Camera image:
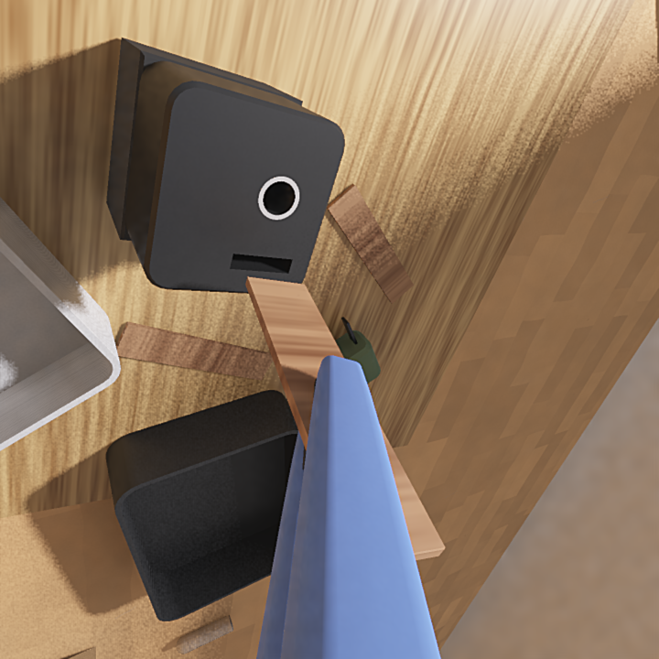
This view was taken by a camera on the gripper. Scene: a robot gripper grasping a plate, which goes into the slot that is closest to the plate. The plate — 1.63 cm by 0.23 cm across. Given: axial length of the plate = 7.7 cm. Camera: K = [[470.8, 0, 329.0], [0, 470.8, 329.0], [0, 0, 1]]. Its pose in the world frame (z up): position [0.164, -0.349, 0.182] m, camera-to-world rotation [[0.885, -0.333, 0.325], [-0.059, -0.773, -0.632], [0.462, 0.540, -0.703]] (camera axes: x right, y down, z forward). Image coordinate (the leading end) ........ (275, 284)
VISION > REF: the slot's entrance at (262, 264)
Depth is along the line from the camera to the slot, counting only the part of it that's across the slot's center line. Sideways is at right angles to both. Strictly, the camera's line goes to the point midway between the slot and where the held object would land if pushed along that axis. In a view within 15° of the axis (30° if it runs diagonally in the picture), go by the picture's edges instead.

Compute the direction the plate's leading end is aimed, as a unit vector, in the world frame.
[0.15, 0.03, -0.99]

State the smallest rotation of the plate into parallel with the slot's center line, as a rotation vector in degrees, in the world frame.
[-2, 9, 0]

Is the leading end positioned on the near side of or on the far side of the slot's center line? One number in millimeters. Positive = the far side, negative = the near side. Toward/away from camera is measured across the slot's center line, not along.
-0.6

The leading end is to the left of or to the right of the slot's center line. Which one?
Left

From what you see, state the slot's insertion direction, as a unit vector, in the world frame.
[0.00, 0.00, -1.00]

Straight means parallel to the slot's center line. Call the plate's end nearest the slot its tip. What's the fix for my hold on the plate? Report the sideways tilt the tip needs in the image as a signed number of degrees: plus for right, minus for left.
-9°

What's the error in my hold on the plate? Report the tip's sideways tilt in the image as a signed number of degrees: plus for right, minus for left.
9°

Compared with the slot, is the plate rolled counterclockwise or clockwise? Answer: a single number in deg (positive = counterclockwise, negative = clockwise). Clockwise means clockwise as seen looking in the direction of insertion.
0

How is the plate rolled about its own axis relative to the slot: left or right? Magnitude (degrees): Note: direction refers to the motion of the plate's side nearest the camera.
0°

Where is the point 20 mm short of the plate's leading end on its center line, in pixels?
(296, 329)

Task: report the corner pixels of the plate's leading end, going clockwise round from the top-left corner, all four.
(247, 276), (304, 284), (301, 291), (245, 284)

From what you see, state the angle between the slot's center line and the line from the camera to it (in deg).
34

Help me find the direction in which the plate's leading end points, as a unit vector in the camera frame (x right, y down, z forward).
[-0.33, -0.61, 0.73]

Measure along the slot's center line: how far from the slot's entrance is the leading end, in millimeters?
12.2 mm

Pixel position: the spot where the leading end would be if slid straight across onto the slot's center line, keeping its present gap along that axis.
(278, 284)

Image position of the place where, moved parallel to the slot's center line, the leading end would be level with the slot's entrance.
(259, 263)

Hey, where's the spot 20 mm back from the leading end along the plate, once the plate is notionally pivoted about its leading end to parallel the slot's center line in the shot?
(307, 323)
